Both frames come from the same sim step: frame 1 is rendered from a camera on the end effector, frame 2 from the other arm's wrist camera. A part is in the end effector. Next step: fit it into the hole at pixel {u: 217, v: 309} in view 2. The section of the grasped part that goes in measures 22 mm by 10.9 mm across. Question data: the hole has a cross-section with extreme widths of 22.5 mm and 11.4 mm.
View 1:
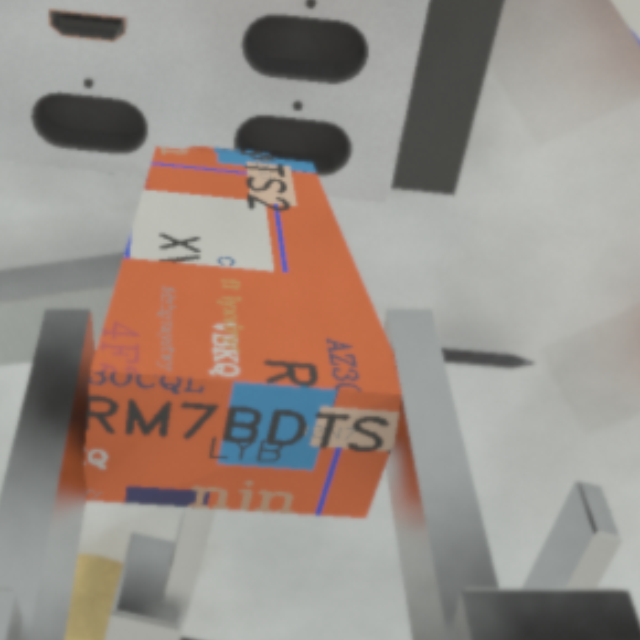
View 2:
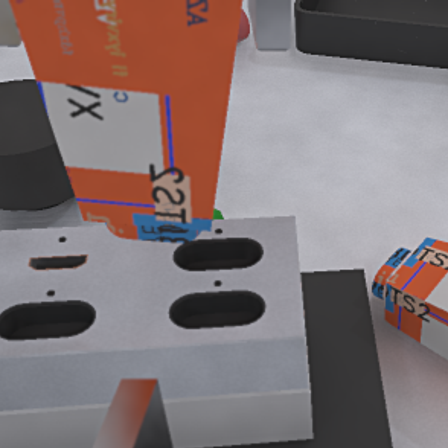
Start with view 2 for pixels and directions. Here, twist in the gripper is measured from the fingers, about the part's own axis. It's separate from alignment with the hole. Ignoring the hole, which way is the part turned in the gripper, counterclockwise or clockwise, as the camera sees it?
It's turned clockwise in the gripper.
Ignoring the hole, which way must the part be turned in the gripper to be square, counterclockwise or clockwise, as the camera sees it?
It must be turned counterclockwise in the gripper.
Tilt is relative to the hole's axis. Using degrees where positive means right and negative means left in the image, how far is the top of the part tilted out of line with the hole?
7°
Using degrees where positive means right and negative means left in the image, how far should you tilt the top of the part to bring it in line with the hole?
-7°
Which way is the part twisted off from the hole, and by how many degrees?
Clockwise, 4°
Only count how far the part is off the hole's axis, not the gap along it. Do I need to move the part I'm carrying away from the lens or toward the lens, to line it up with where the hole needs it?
I need to move it toward the lens.
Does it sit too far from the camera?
Yes.
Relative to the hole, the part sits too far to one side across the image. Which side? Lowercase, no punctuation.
left
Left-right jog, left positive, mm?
-10.6 mm
